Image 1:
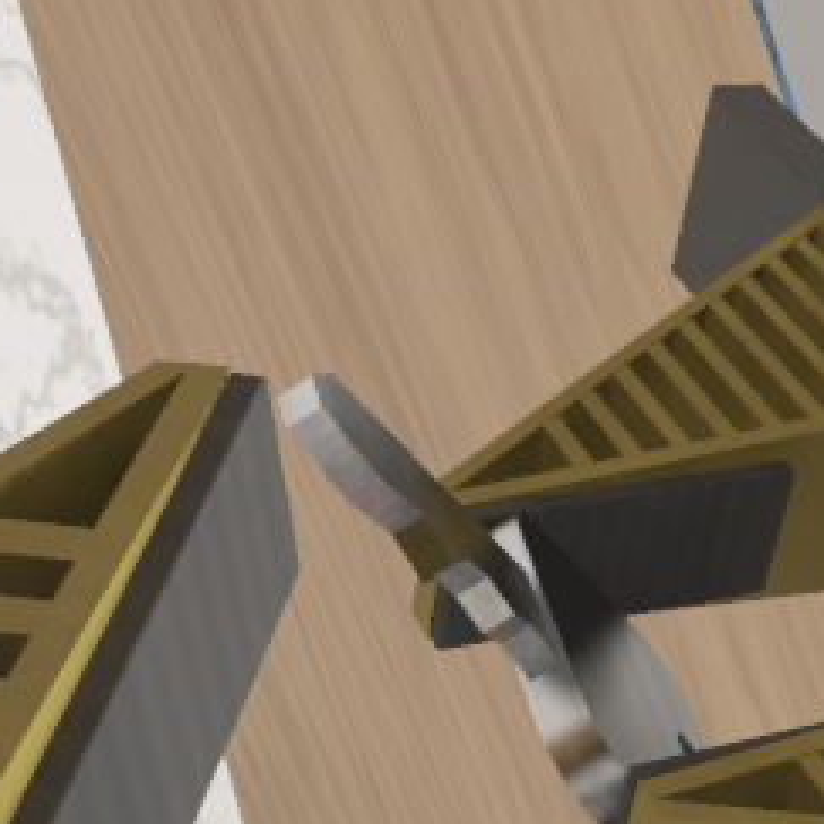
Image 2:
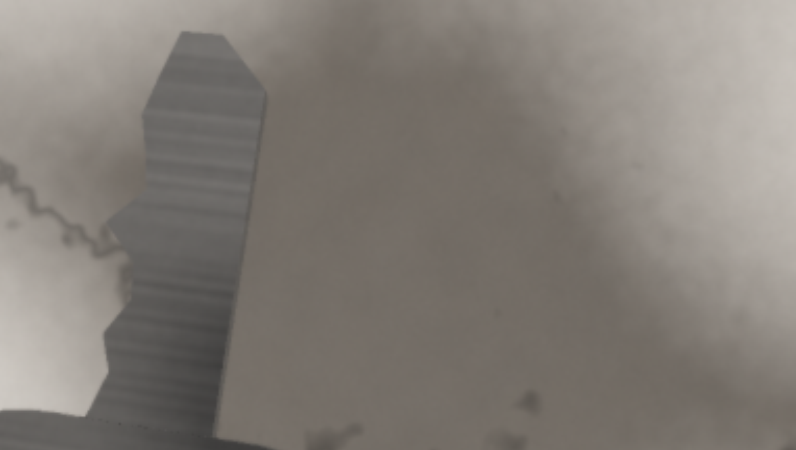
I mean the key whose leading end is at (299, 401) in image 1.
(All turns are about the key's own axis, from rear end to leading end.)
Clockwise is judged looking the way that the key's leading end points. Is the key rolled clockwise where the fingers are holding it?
No
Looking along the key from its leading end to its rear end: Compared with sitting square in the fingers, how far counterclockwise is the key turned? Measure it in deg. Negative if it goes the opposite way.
-10
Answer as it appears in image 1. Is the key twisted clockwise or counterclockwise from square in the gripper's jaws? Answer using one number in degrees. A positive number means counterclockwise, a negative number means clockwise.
-10
